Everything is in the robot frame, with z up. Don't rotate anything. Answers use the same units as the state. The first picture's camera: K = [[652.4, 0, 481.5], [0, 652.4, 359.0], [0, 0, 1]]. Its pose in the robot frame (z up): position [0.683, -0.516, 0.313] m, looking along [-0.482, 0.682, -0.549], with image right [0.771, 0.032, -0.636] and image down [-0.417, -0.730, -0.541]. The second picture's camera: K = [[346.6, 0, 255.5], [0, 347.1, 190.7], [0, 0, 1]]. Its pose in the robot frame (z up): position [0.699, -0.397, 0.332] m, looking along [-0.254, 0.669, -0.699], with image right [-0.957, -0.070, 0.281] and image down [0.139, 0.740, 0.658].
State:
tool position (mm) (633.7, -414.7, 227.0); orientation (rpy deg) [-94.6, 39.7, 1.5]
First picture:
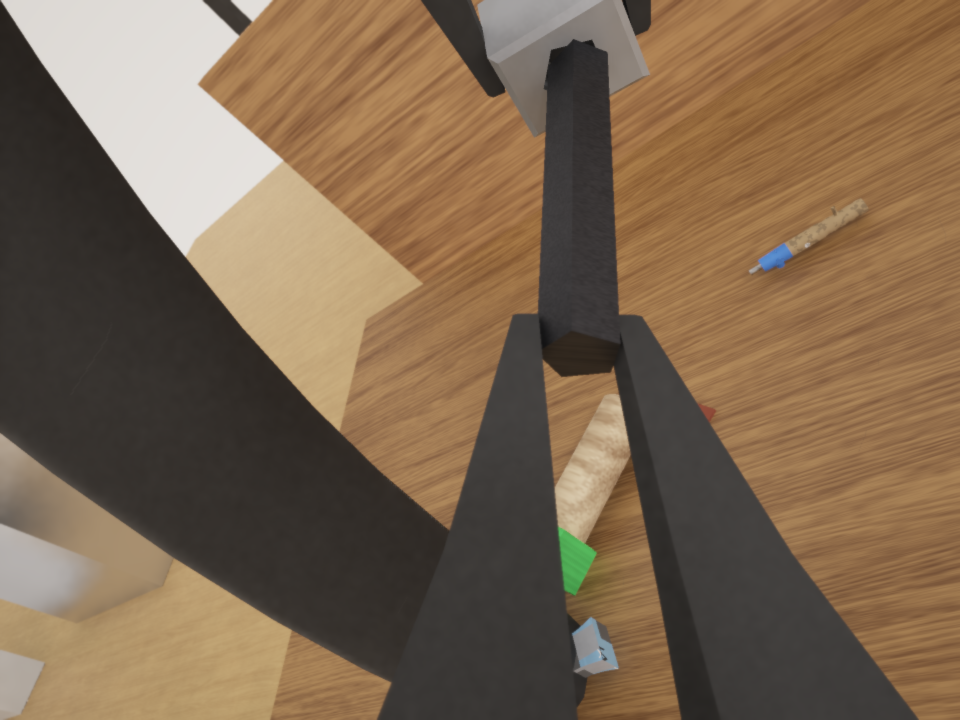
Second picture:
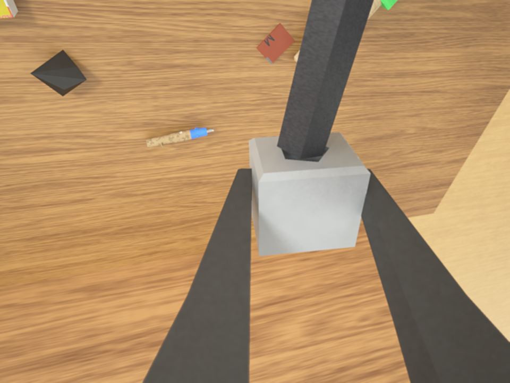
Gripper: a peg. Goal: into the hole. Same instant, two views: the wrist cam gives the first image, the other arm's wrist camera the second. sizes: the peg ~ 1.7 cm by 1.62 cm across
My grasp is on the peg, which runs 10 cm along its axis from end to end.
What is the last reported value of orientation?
[-94.6, 39.7, 1.5]
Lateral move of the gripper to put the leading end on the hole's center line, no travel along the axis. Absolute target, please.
(631.7, -414.7, 226.1)
